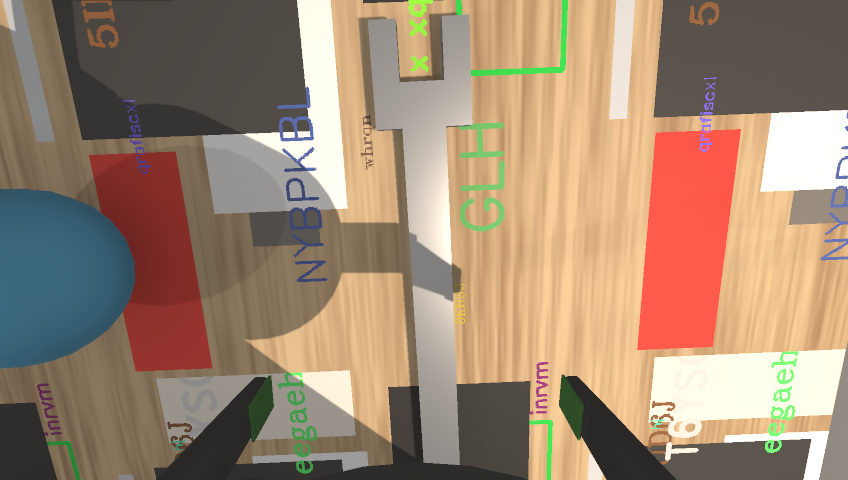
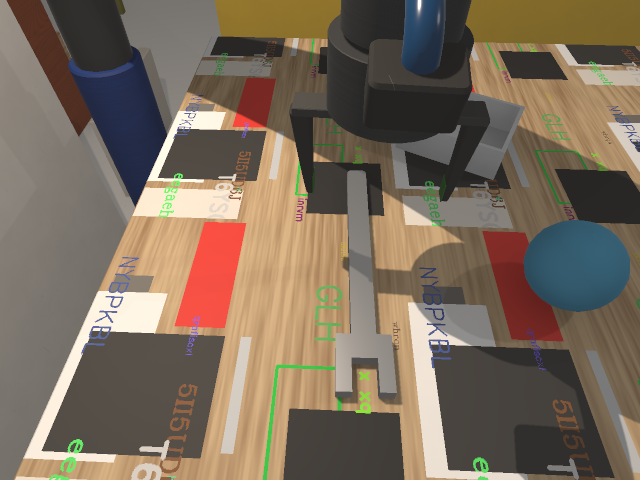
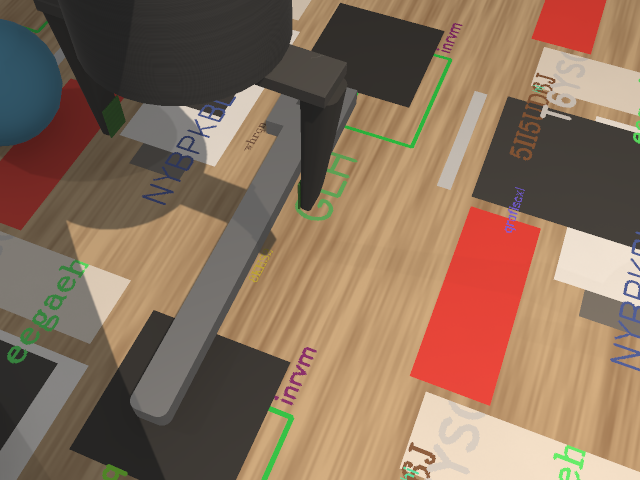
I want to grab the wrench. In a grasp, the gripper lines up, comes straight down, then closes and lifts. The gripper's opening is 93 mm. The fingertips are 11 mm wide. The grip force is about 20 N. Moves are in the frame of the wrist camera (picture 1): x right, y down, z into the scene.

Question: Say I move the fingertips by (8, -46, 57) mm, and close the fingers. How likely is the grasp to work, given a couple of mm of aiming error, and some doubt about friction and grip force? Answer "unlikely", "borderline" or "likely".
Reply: likely

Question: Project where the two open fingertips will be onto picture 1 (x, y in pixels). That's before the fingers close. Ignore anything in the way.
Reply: (335, 244) and (535, 245)

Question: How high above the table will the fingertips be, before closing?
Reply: 6 mm
